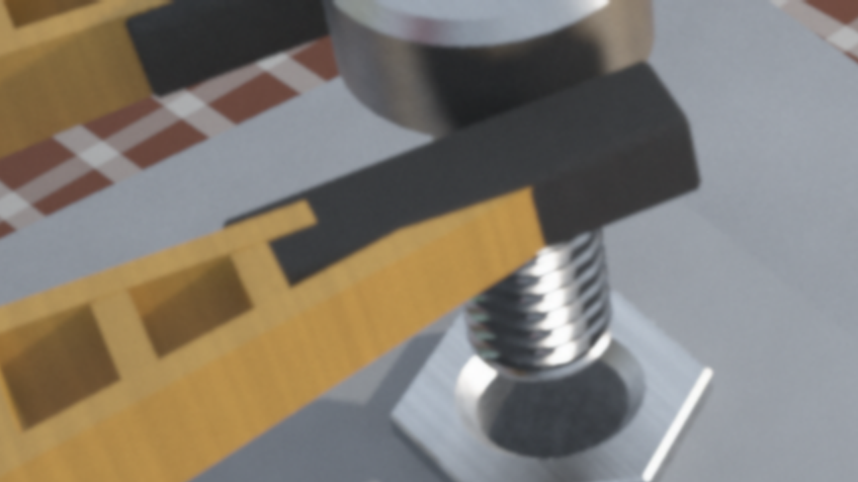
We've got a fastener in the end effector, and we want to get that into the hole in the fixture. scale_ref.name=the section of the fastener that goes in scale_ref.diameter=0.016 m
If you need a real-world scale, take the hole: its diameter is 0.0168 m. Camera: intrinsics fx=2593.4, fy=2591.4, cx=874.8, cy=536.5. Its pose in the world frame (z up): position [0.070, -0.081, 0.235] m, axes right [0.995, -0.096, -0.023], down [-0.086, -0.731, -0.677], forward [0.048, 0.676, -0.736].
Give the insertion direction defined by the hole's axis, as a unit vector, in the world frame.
[0.00, 0.00, -1.00]
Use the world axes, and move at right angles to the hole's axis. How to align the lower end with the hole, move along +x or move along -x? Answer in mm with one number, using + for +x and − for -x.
0.0
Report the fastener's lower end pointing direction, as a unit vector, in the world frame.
[-0.01, 0.03, -1.00]
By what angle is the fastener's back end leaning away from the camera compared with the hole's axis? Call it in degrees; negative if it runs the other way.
-2
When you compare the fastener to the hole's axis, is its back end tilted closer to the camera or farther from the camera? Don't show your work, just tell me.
closer
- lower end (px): [541, 332]
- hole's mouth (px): [550, 391]
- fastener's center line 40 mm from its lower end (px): [495, 30]
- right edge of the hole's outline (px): [626, 379]
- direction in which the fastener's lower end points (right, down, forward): [0.01, 0.66, 0.75]
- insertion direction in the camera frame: [0.02, 0.68, 0.74]
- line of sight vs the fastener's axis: 46 degrees
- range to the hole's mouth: 28.5 cm
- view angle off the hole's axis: 47 degrees
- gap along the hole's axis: 8.8 mm
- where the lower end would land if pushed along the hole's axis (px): [550, 391]
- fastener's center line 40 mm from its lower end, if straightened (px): [491, 23]
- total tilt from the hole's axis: 2 degrees
